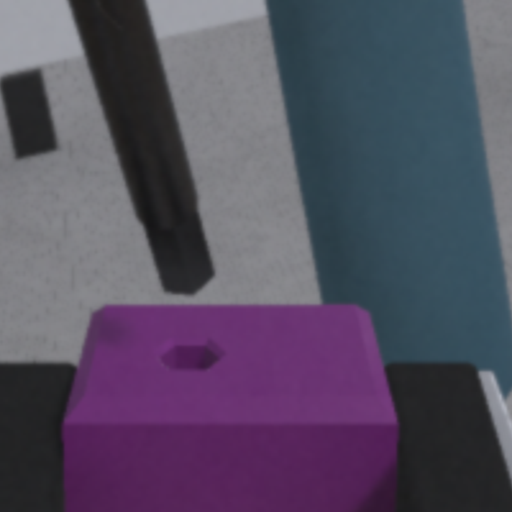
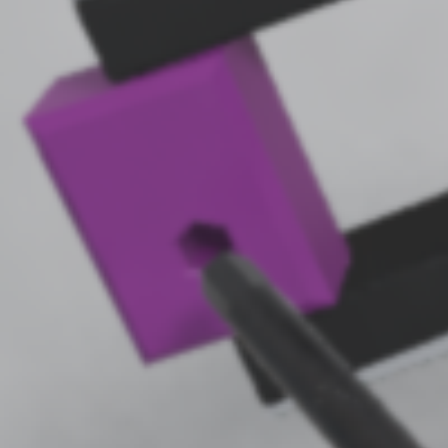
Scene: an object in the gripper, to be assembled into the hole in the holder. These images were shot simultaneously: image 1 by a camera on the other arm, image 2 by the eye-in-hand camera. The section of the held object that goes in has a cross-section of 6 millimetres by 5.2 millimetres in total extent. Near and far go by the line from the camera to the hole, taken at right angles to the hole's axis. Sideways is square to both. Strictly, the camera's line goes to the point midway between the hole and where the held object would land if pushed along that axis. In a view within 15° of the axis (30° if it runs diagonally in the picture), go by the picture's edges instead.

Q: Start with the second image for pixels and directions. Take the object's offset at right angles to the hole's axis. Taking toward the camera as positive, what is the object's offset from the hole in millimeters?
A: 3 mm
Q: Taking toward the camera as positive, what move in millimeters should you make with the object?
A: -3 mm
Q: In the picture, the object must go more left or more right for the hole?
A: More left
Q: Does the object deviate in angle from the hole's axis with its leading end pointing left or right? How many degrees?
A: Left, 25°
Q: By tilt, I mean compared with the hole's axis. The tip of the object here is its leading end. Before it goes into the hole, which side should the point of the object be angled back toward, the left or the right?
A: It should be angled back toward the right.
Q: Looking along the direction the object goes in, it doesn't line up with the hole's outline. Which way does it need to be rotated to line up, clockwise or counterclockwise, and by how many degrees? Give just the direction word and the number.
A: counterclockwise 17
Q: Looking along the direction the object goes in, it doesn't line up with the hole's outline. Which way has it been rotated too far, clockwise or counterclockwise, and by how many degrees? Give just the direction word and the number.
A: clockwise 17
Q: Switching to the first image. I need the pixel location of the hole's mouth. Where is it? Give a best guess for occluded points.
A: (189,353)
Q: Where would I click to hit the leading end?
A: (186,274)
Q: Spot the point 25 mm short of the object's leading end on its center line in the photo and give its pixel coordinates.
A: (131,83)
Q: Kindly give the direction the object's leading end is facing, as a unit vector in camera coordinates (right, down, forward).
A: [0.17, 0.80, 0.58]
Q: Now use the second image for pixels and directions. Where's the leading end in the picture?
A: (225,276)
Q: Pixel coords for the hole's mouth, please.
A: (205,249)
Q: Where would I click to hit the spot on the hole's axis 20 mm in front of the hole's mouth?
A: (167,328)
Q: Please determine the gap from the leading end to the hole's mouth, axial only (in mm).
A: 10 mm
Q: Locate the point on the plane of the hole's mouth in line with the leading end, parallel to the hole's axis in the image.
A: (242,237)
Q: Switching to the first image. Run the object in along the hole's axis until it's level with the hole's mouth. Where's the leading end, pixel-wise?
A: (187,374)
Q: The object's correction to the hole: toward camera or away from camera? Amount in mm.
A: Away from camera, 4 mm.
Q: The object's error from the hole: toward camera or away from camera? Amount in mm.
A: Toward camera, 4 mm.
